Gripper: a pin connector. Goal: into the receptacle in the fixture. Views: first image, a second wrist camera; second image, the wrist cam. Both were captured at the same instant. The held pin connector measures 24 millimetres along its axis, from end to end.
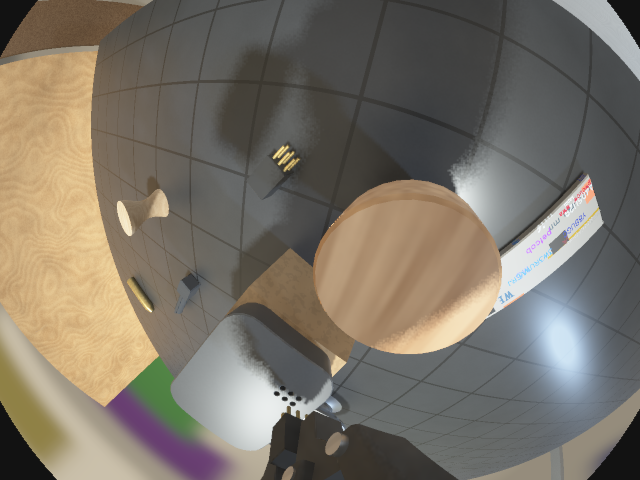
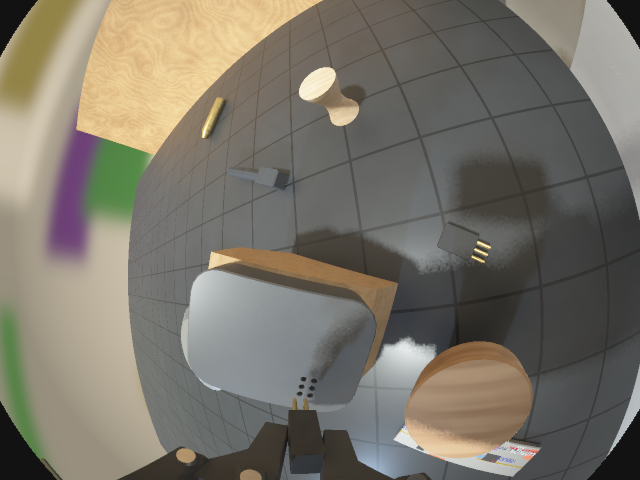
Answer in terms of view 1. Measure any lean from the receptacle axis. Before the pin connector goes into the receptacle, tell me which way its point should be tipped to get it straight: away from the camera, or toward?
Toward
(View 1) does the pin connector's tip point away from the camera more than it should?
yes
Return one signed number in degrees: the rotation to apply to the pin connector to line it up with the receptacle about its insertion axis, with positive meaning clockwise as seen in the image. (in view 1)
7
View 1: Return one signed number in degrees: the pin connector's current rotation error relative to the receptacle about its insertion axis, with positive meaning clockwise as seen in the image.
-7
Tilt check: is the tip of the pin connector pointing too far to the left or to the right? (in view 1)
left
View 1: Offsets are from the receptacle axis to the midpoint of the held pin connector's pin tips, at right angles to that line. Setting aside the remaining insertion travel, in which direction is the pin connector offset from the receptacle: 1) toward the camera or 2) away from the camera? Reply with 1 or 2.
2
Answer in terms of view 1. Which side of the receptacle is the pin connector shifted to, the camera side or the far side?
The far side, 3.9 mm.
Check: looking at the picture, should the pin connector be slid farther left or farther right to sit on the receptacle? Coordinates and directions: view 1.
Farther left
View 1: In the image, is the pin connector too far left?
No
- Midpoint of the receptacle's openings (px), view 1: (287, 396)
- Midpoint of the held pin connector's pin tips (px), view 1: (295, 414)
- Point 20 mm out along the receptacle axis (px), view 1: (280, 434)
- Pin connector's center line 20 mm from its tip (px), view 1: (296, 453)
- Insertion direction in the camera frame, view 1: [-0.02, 0.09, 1.00]
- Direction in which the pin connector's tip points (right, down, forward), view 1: [-0.12, 0.18, 0.98]
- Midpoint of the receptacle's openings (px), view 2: (307, 387)
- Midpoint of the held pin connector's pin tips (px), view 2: (299, 406)
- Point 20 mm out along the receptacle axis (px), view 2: (305, 429)
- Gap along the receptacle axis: 5.3 mm
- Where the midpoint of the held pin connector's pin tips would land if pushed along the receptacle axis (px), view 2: (299, 397)
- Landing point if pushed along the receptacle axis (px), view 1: (296, 405)
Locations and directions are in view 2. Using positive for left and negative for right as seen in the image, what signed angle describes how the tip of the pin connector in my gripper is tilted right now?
7°
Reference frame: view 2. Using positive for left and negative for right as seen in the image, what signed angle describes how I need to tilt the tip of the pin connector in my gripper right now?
-7°
